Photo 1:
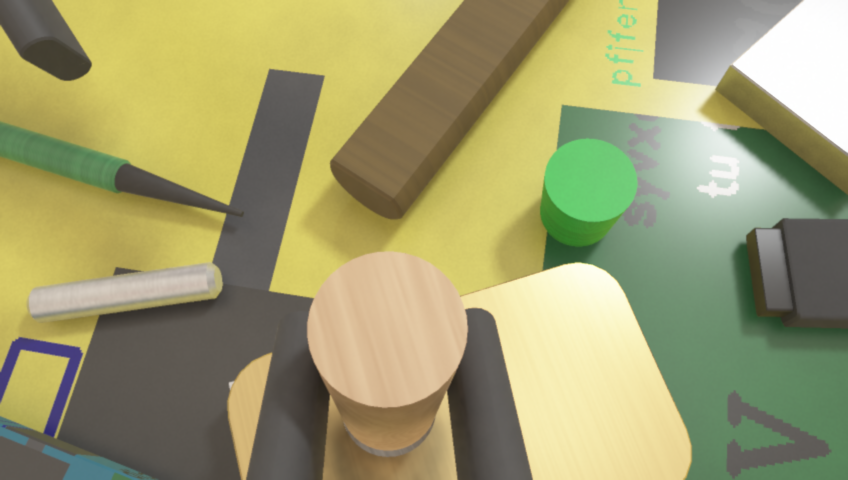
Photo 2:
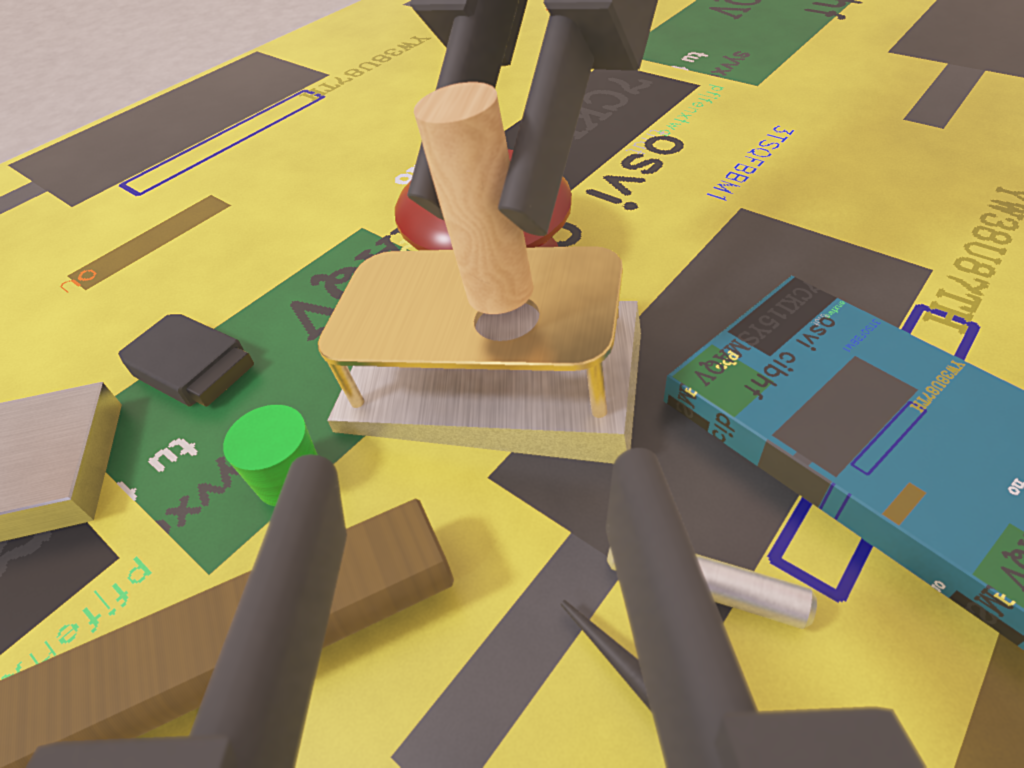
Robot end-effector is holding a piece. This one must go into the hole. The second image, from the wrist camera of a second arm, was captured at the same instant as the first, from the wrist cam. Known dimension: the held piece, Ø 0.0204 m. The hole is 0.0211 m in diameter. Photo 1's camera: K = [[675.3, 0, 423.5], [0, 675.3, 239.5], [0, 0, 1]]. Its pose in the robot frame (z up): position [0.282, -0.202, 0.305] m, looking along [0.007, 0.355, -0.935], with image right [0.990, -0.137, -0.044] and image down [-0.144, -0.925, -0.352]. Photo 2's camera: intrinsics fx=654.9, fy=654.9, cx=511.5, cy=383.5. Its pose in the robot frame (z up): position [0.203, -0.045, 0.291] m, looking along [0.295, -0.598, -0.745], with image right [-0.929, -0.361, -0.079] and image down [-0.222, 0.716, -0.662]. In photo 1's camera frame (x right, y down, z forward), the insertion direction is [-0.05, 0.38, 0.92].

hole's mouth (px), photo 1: [389, 407]
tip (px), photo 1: [388, 399]
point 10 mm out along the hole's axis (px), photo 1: [389, 400]
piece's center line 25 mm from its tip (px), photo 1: [388, 376]
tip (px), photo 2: [500, 291]
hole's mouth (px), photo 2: [506, 317]
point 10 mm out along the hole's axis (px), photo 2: [500, 293]
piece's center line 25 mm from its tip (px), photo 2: [483, 221]
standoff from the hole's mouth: 10.7 mm
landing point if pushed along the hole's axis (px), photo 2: [506, 317]
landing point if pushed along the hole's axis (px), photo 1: [388, 407]
